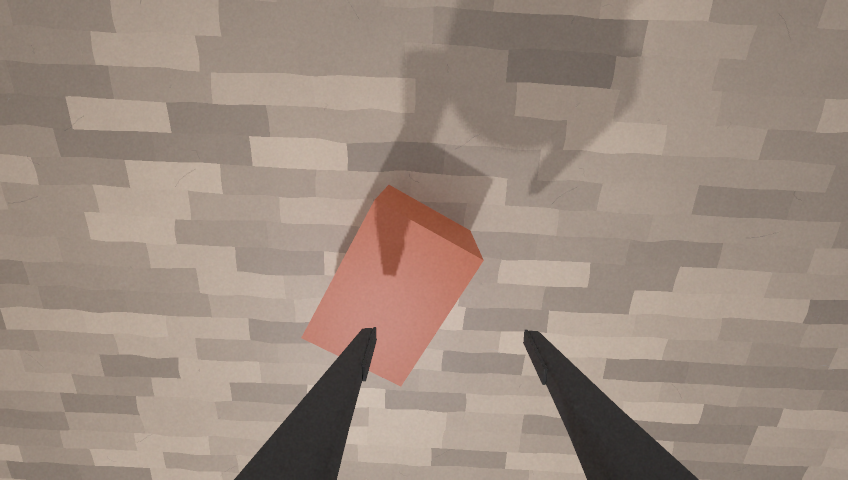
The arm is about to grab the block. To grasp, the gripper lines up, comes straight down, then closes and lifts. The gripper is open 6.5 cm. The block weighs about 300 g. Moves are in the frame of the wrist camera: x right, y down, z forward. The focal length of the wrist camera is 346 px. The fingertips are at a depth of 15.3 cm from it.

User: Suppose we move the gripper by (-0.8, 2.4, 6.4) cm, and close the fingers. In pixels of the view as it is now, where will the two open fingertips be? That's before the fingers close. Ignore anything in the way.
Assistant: (377, 344) and (480, 346)

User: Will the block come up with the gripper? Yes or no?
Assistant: No

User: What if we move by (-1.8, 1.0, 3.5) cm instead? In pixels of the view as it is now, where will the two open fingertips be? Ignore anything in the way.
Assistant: (352, 334) and (471, 336)

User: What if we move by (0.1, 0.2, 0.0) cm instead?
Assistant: (379, 338) and (526, 341)
